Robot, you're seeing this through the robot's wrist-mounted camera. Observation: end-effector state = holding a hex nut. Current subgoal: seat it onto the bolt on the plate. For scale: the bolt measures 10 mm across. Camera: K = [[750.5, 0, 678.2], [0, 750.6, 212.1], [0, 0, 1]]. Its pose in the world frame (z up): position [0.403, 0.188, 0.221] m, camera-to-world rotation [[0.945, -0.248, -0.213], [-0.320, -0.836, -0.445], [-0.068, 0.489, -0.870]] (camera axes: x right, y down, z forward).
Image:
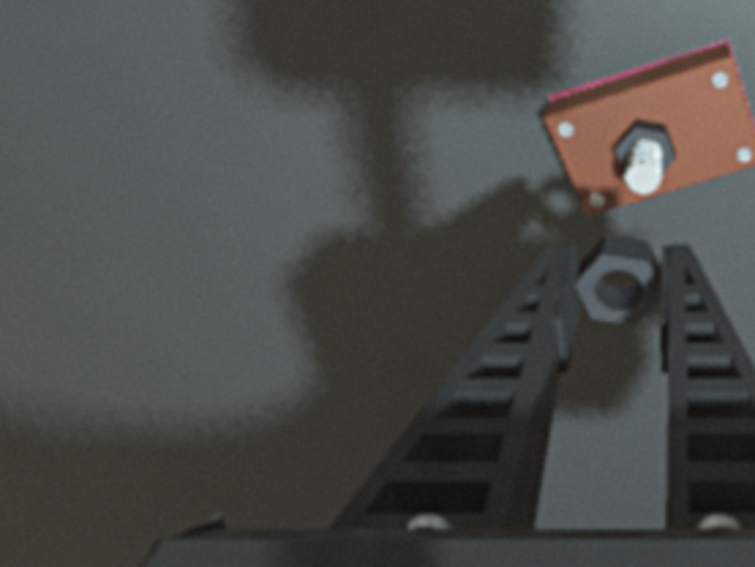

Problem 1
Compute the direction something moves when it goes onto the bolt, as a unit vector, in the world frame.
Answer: [-0.07, 0.00, -1.00]

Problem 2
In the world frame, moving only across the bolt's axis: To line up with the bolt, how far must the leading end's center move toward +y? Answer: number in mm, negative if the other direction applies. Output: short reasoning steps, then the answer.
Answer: Move to the right ≈ 2.8 mm, along [0.90, -0.43, -0.07]
Move away from the viewer ≈ 4.5 mm, along [-0.43, -0.90, 0.03]
y: 2.8 × -0.43 + 4.5 × -0.9 = -5.3 mm
Answer: -5.3

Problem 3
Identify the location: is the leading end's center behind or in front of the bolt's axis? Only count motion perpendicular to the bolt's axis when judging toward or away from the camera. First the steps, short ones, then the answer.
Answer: Leading end at [622, 268], bolt at [643, 178]
Gap along the axis ≈ 55.4 mm
Pushed straight on, it lands at [634, 163]
Its miss has a component of 14.4 px toward the viewer
Scale that way ≈ 3.21 px/mm
Offset = 14.4 / 3.21 = 4.5 mm
Answer: In front
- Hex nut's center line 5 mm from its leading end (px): [620, 281]
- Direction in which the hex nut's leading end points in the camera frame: [0.00, -0.47, 0.88]
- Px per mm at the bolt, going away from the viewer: 3.2
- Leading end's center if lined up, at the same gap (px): [633, 287]
